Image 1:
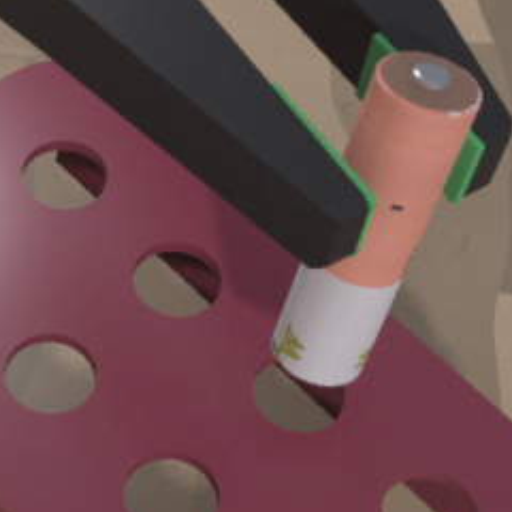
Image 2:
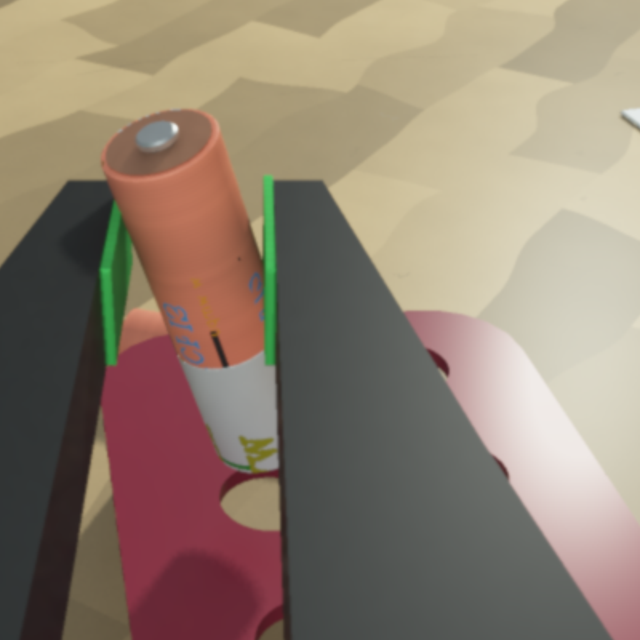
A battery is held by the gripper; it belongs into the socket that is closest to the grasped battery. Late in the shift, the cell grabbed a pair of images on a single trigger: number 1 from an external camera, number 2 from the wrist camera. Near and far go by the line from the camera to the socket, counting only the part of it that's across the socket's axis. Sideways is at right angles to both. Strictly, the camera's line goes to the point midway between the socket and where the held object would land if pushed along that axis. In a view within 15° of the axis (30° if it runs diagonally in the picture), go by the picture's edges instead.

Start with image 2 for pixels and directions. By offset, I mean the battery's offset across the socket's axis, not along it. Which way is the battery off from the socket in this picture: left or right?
left
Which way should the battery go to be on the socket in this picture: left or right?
right
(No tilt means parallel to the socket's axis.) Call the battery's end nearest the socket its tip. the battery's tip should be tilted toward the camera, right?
yes
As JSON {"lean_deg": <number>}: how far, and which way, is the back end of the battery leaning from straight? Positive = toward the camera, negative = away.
{"lean_deg": 10}
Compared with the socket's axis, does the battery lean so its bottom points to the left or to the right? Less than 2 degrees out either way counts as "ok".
Right
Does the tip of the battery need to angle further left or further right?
Further left
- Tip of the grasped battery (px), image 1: [316, 354]
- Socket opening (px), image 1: [298, 391]
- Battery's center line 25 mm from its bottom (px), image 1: [368, 228]
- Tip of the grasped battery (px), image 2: [264, 434]
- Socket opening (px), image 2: [270, 495]
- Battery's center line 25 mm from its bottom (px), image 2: [216, 301]
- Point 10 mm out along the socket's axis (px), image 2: [271, 439]
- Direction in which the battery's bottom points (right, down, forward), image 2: [0.25, 0.76, 0.59]
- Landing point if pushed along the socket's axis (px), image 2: [264, 495]
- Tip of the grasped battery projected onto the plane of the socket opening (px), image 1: [303, 389]
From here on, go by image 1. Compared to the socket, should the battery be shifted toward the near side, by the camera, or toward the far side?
Toward the near side, 0.7 mm.
